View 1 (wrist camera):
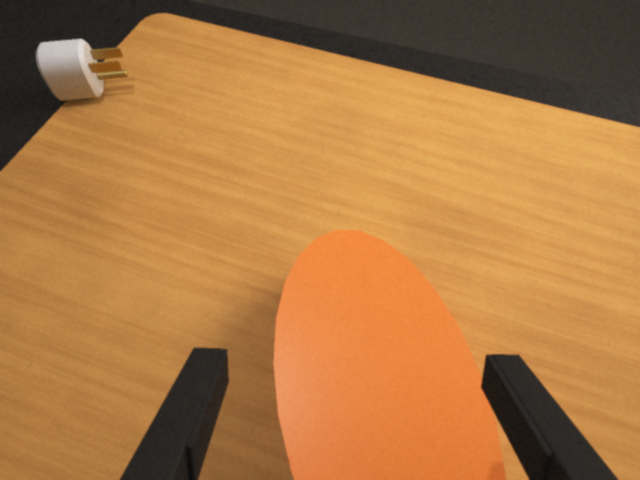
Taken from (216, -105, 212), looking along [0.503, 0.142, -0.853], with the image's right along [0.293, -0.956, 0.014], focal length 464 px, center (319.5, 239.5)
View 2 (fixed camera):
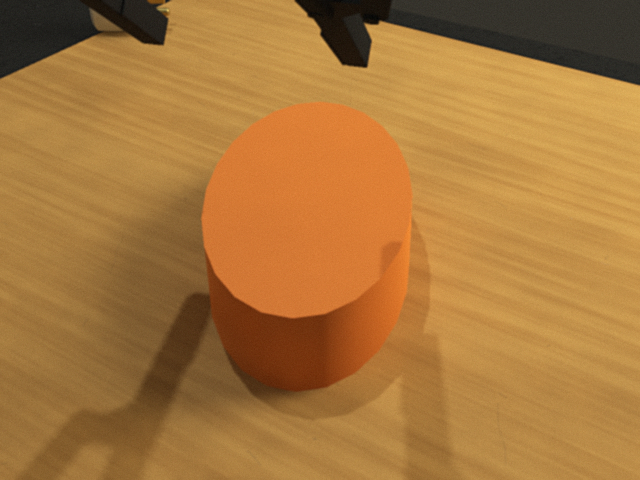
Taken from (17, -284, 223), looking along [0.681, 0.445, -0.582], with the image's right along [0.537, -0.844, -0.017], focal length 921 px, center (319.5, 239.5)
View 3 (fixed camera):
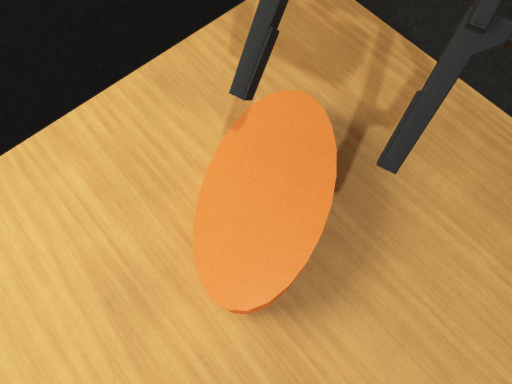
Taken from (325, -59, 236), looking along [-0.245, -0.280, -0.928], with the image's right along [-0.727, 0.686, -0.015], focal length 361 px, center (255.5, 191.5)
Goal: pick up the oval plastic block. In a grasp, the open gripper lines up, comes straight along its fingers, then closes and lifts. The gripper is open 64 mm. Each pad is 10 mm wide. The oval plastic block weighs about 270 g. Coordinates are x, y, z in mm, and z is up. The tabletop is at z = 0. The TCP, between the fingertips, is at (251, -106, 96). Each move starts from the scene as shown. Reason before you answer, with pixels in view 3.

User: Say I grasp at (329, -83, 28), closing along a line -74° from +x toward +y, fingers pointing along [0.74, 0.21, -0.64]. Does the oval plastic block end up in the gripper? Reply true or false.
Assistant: Open fingertips: (178, 276) and (277, 338)
Their height above the table: 28 mm
Way in: clear.
The fingers overlap it by 13 mm from their tips.
They meet a corner or a slope.
That's too steep for friction to hold.
Answer: false

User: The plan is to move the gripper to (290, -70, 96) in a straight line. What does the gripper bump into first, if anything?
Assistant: Path of the gripper's tip: (309, 130) to (306, 249)
Height above the table: 96 mm to 96 mm
Nothing is in the way.
Answer: Nothing
